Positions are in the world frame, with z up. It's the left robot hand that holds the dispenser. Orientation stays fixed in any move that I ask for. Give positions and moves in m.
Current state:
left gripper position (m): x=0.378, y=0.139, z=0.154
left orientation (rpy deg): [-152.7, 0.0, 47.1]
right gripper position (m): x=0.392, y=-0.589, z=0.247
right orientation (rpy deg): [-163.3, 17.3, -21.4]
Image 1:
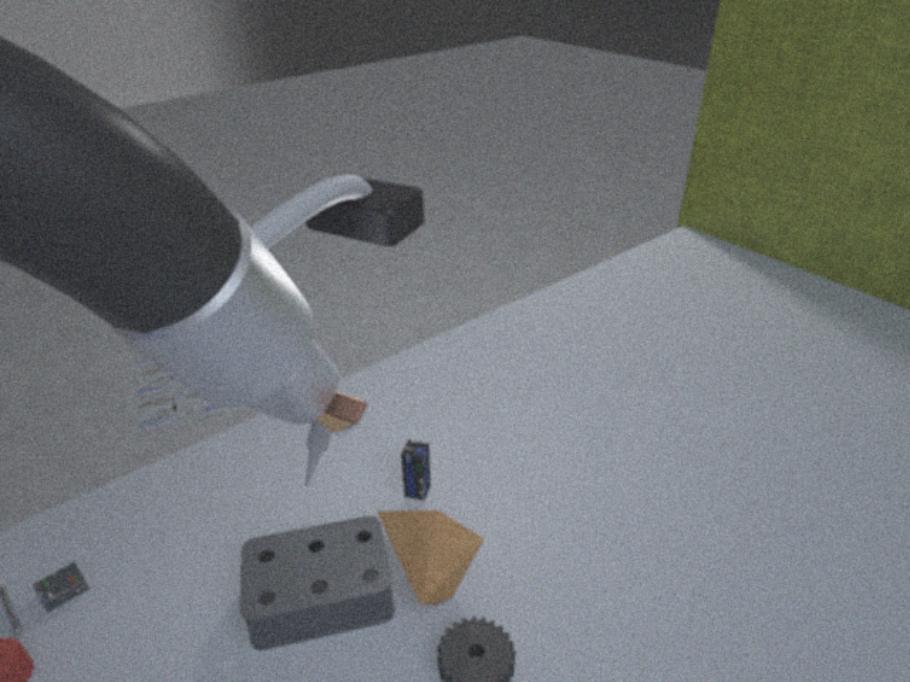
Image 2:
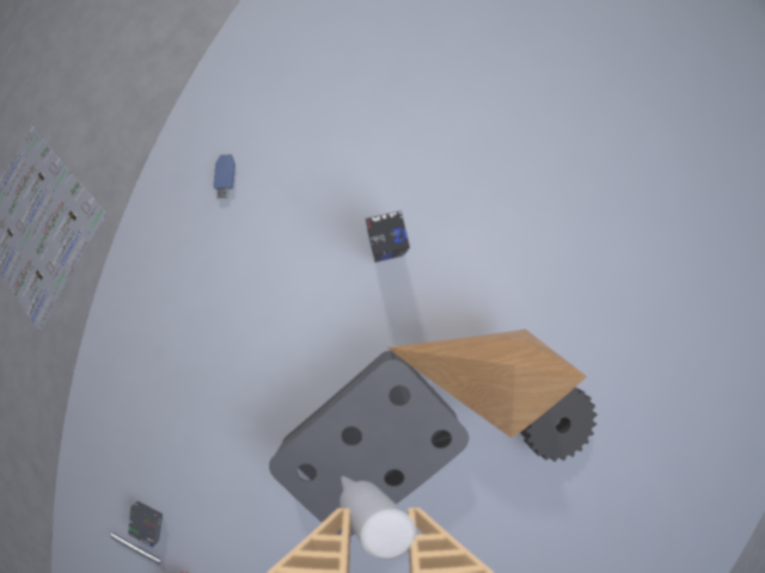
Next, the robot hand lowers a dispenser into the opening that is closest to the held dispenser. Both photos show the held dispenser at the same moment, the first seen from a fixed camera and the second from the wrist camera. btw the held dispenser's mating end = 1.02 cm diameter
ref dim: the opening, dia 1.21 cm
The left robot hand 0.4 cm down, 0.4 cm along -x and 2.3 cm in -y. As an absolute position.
x=0.374, y=0.116, z=0.150
